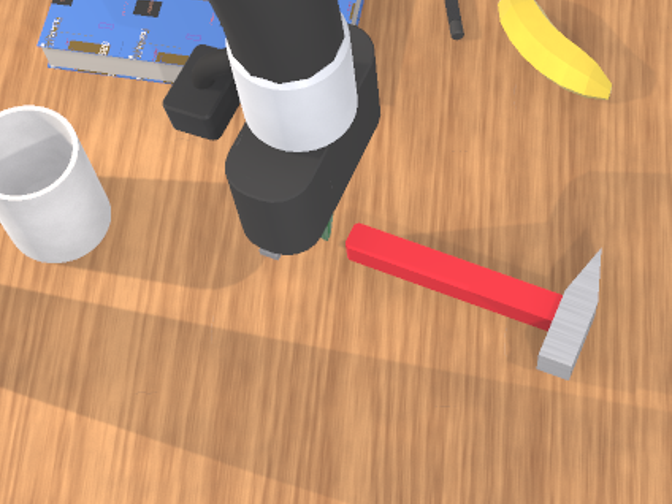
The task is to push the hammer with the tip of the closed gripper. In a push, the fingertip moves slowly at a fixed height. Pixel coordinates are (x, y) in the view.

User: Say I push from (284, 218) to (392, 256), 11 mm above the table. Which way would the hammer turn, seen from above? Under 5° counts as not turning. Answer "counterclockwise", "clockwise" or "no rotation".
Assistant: no rotation
